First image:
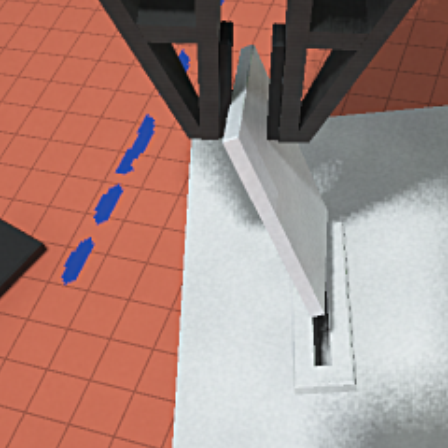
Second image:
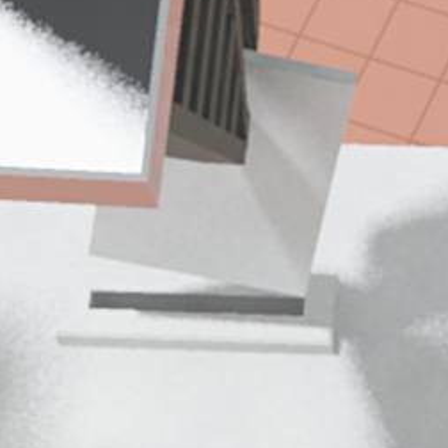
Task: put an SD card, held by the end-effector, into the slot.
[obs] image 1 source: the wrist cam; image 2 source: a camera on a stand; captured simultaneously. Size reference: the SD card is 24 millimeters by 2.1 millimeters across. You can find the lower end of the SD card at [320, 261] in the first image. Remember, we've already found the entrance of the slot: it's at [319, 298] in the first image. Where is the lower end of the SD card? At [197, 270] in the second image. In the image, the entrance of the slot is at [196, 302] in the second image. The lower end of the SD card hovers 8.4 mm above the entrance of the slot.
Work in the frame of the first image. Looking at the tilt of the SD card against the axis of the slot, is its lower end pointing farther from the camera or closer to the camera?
closer
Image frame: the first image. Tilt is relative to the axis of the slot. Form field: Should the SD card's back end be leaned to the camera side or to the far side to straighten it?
The back end should be leaned 15° to the camera side.
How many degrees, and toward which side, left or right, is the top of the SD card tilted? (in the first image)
14 degrees, left
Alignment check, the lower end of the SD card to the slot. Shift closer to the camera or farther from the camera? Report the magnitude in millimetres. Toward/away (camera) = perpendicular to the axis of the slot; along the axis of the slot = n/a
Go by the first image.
1 mm closer
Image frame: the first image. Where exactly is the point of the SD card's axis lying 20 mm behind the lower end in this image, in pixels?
[272, 159]
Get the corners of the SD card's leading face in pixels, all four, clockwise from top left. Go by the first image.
[315, 214], [327, 211], [325, 315], [311, 318]
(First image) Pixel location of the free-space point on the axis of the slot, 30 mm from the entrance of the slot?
[302, 174]
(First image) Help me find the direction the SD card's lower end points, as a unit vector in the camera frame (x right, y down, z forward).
[0.38, 0.71, 0.59]
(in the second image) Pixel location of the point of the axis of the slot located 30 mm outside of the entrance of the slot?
[160, 157]
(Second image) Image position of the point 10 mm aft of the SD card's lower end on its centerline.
[210, 206]
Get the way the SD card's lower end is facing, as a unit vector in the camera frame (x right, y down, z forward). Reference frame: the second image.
[-0.23, 0.66, 0.72]
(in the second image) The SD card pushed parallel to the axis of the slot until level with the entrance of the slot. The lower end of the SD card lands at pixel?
[207, 308]
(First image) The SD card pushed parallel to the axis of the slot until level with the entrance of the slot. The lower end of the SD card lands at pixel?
[323, 291]
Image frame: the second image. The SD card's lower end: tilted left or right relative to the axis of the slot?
left
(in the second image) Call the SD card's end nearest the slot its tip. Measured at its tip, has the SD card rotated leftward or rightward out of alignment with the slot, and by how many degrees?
Leftward, 17°
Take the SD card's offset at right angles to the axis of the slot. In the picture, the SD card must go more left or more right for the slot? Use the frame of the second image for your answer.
More left
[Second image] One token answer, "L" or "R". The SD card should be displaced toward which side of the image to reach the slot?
L
